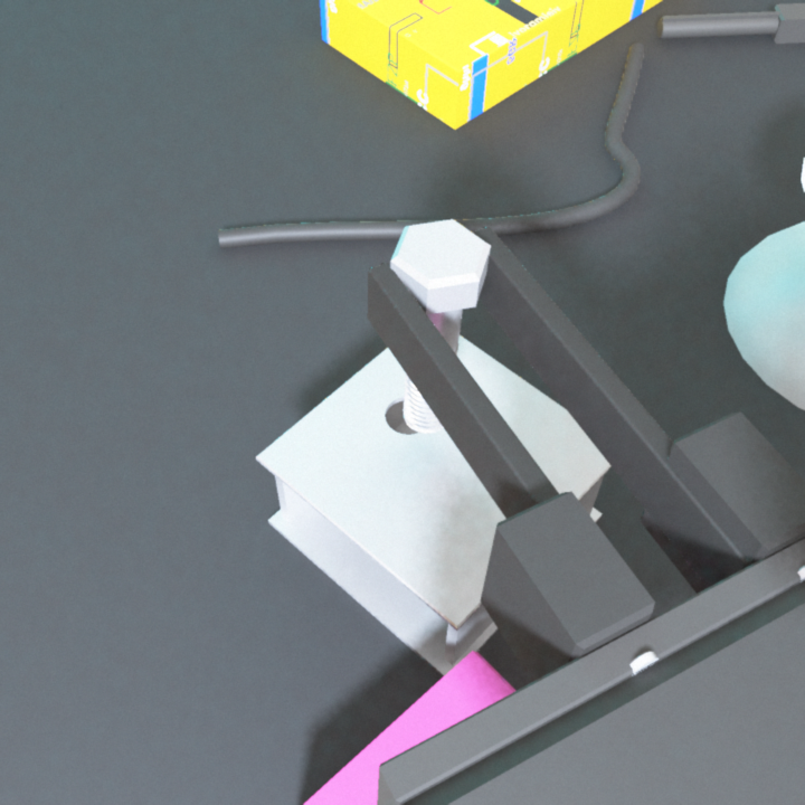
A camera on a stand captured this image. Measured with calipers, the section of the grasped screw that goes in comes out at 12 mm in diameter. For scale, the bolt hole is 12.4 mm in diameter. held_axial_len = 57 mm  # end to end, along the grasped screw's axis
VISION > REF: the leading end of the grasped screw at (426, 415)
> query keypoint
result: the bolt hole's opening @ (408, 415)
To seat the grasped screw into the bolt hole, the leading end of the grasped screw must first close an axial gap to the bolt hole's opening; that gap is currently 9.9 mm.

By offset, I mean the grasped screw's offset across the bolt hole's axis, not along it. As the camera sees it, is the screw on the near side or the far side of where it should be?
the near side
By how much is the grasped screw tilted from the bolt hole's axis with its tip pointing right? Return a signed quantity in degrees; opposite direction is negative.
-1
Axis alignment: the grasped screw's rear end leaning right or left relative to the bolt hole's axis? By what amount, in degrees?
Right, 1 deg
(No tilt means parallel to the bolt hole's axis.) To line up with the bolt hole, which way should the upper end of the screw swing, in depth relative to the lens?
Toward the lens
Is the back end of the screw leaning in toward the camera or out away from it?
away
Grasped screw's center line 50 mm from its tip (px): (439, 274)
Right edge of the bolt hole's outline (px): (431, 416)
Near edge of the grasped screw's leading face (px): (425, 433)
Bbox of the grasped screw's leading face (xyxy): [403, 397, 448, 433]
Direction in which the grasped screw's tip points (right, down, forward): [-0.04, 0.61, 0.79]
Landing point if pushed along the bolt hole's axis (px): (425, 437)
